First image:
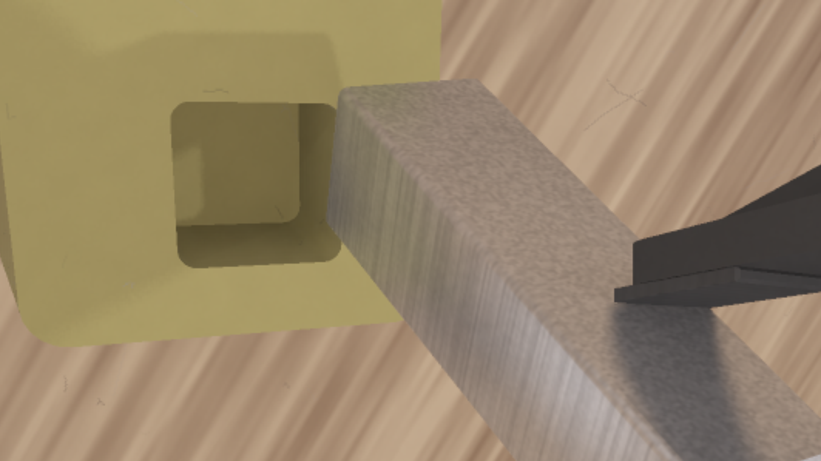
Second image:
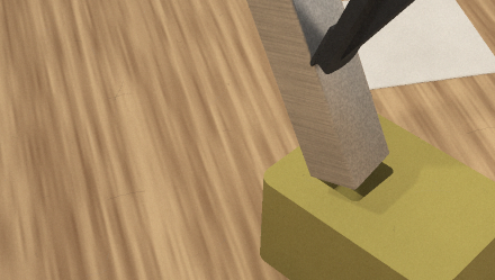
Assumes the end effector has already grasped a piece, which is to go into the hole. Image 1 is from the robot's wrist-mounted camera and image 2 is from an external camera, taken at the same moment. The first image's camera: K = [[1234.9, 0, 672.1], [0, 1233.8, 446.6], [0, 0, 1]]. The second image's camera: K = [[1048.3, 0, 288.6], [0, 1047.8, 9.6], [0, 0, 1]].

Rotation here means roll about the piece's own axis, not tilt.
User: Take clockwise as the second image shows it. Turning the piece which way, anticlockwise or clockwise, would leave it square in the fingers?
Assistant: clockwise
